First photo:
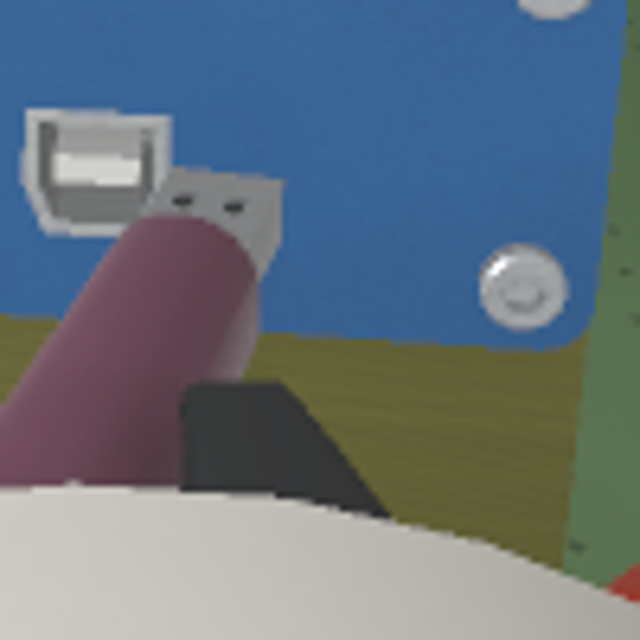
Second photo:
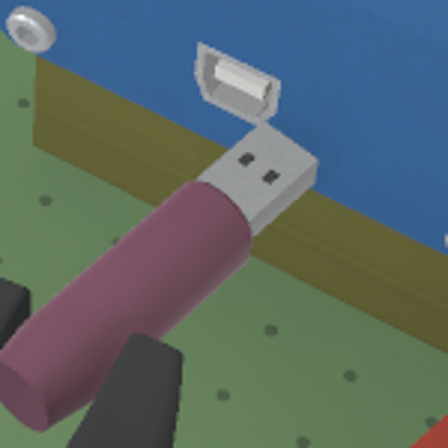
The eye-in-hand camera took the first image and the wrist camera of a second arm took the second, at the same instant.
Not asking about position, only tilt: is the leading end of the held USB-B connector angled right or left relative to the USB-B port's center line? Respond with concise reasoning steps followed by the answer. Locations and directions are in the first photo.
Leading end at [227, 219]
30 mm back along its center line: [104, 434]
If it were straight, that would be at [221, 453]
The difference has a component of 117.2 px left
At about 17.69 px/mm, that's 117.2 / 17.69 = 6.6 mm
Its back end leans asin(6.6 / 30) = 13° that way, so its leading end points right
=> right
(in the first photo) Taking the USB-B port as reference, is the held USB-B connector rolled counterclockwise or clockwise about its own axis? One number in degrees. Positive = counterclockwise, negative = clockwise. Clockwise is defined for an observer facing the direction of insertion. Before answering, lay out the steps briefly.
Across its leading end, its midline runs from [173, 212] to [283, 226]
Matched to the USB-B port, that would run from [173, 210] to [282, 228]
So it's rolled about 2° counterclockwise
=> 2
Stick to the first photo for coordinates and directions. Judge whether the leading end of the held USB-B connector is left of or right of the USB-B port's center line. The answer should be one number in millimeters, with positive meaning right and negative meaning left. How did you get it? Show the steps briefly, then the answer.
Leading end at [227, 219], USB-B port at [95, 174]
Gap along the axis ≈ 5.4 mm
Pushed straight in, it lands at [228, 187]
Its miss has a component of 133.5 px right
Scale that way ≈ 13.59 px/mm
Offset = 133.5 / 13.59 = 9.8 mm
=> 9.8
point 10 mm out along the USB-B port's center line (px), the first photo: [84, 235]
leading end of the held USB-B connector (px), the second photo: [289, 158]
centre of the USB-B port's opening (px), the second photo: [235, 87]
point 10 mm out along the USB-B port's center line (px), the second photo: [193, 147]
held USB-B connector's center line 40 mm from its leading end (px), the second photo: [44, 374]
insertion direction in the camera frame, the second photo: [0.54, -0.70, 0.47]
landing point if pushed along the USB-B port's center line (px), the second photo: [311, 125]
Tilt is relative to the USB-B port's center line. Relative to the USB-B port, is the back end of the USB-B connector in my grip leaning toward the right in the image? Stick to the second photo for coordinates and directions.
No
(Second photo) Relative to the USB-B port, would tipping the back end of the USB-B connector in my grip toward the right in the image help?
Yes
